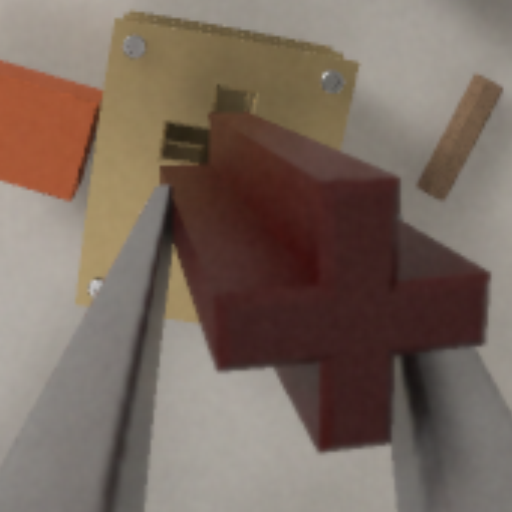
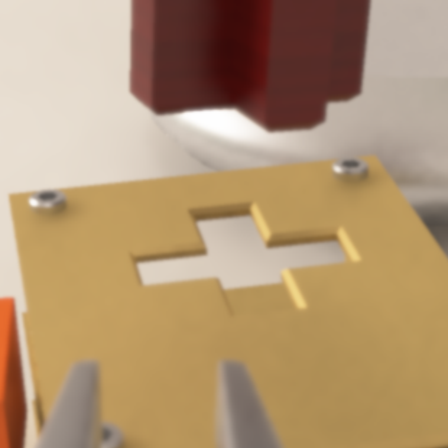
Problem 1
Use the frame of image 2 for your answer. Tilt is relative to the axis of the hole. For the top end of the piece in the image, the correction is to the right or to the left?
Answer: left

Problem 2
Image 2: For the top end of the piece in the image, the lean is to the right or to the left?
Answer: right

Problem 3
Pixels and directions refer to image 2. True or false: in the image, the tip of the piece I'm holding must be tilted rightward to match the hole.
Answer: True

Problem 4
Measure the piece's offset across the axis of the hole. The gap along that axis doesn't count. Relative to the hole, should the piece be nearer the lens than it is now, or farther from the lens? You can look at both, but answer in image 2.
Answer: Farther

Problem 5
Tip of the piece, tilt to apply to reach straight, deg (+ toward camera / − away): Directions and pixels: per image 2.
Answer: -8°

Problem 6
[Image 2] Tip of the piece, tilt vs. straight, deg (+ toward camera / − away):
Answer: 8°
